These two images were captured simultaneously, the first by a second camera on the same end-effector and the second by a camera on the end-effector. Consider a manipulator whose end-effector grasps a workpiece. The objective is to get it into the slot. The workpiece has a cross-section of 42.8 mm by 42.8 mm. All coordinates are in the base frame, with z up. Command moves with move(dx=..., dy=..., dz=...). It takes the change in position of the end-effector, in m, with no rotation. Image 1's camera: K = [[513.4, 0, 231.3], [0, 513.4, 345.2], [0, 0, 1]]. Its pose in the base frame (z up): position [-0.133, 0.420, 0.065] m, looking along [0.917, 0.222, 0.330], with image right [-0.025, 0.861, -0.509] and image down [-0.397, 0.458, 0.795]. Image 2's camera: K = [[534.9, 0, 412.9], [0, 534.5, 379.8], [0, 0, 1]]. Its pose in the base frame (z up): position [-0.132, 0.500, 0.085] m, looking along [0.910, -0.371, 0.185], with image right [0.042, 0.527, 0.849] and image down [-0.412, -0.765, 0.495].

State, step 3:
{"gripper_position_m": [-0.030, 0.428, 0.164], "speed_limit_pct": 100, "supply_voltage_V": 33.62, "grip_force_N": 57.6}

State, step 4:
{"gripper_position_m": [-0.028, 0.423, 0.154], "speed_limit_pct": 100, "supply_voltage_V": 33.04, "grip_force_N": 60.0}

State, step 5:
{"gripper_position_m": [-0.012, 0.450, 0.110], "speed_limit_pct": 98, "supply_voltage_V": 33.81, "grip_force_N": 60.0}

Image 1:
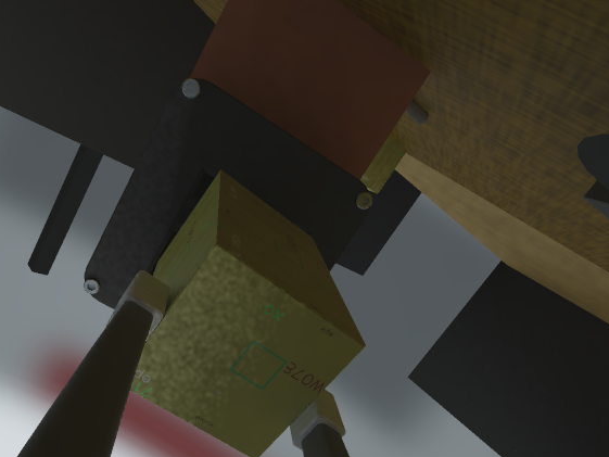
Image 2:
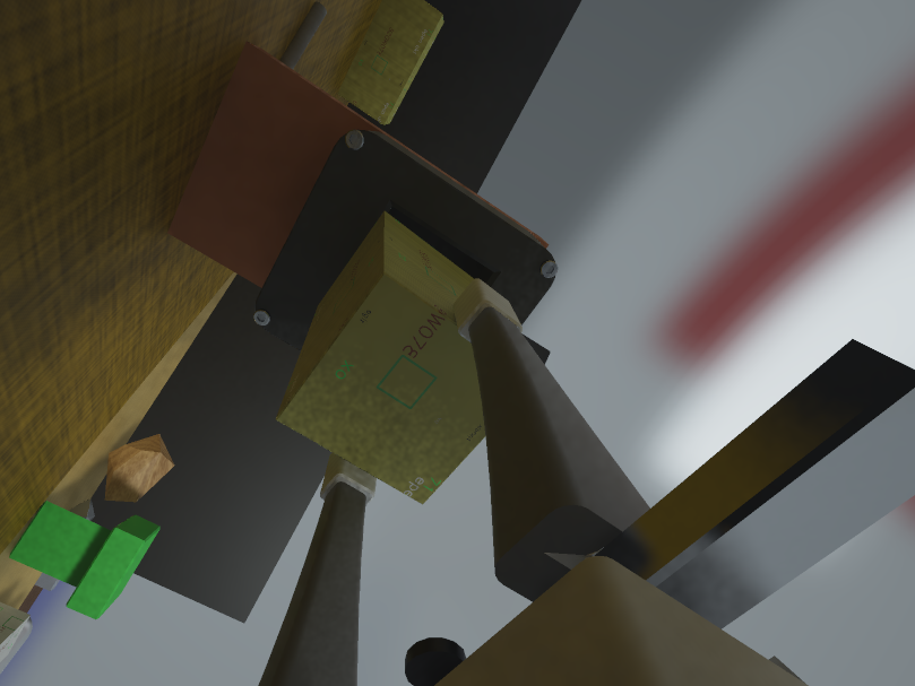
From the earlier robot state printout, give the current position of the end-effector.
[-0.012, 0.450, 0.110]
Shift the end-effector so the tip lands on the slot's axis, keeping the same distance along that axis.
move(dx=0.000, dy=0.000, dz=0.006)
